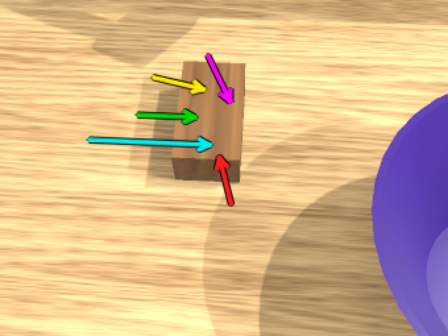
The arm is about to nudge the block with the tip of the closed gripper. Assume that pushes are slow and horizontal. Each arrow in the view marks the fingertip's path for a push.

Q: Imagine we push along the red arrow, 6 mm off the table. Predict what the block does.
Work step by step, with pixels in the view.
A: The push goes from (231, 204) to (219, 157).
In the view, it goes mostly up.
The center of mass is at (211, 120). Projected to the push's height, it's at (211, 126).
The push's line passes through the center of mass.
Pushing up, through the center of mass, slides it with almost no turn.
Answer: It slides along with almost no turn.
